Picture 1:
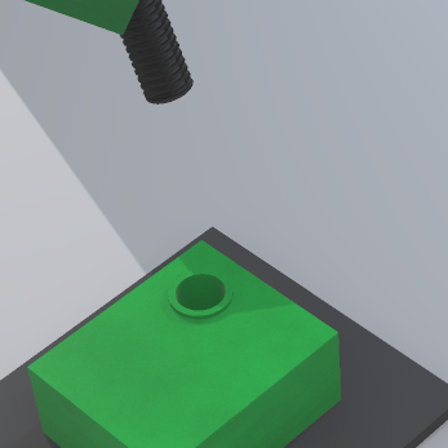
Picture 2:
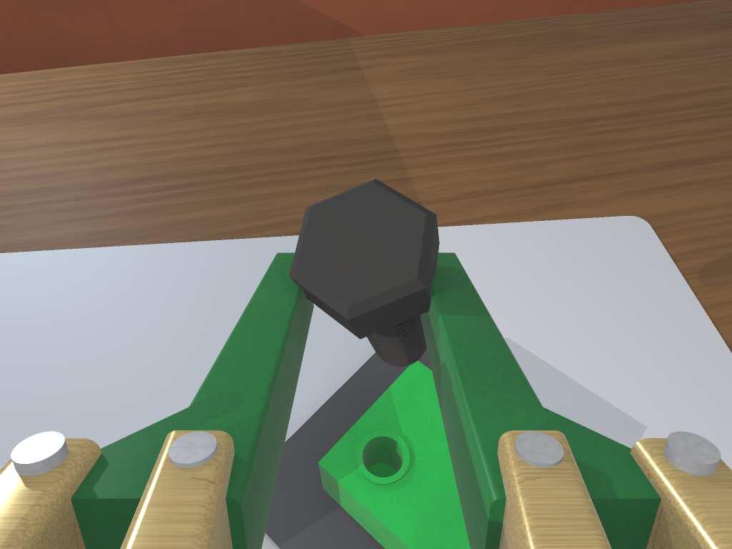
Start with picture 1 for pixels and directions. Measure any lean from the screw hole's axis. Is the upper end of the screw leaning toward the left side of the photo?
Yes

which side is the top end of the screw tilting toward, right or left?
left

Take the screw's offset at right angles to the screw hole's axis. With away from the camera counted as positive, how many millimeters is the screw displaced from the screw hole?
-2.4 mm

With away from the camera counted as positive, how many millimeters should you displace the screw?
2.4 mm

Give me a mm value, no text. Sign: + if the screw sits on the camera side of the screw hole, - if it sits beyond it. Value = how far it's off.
2.4

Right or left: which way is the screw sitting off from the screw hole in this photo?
left

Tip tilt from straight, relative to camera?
13° toward the camera.
